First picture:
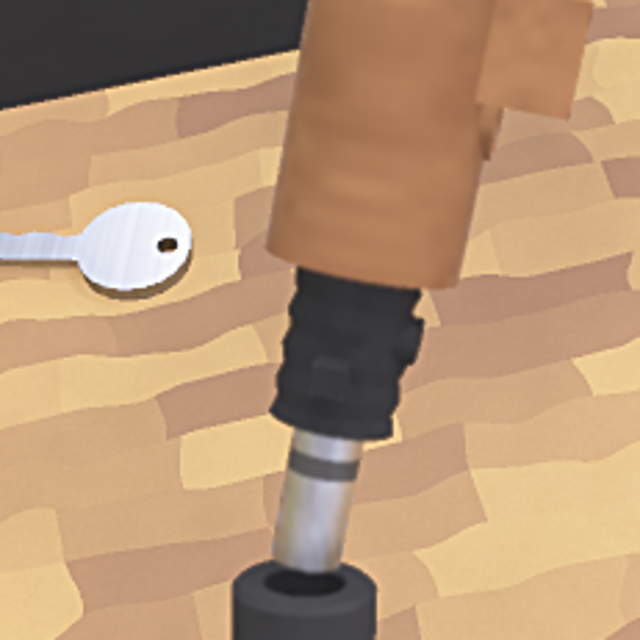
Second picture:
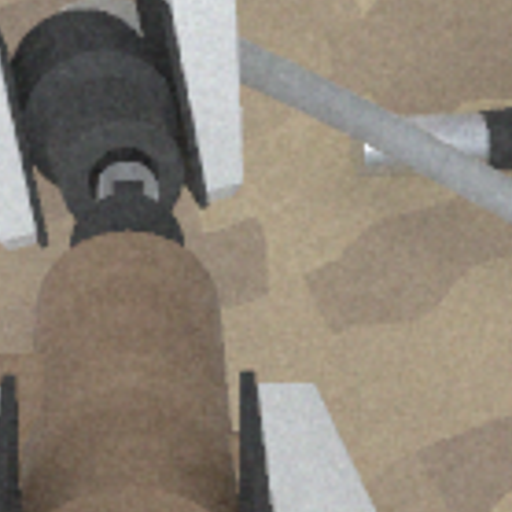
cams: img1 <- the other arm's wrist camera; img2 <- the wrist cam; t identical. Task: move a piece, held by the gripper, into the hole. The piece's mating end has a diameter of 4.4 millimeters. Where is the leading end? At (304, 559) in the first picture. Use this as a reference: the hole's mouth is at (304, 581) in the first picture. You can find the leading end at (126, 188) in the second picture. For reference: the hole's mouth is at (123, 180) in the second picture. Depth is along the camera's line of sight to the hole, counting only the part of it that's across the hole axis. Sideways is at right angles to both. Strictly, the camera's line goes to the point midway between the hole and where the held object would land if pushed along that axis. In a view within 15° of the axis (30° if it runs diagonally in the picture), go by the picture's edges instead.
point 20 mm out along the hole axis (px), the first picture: (310, 261)
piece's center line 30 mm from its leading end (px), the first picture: (398, 71)
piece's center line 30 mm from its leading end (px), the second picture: (128, 410)
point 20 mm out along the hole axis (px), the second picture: (174, 301)
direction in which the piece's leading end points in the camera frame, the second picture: [-0.01, -0.33, 0.94]
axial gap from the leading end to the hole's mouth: 1.4 mm
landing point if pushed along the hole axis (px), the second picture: (123, 180)
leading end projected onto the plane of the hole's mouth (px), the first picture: (304, 581)

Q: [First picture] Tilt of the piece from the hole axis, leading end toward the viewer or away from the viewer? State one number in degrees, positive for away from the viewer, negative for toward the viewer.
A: -1

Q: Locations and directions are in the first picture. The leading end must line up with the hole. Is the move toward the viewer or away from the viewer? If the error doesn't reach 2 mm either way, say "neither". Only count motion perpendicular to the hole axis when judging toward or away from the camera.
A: neither
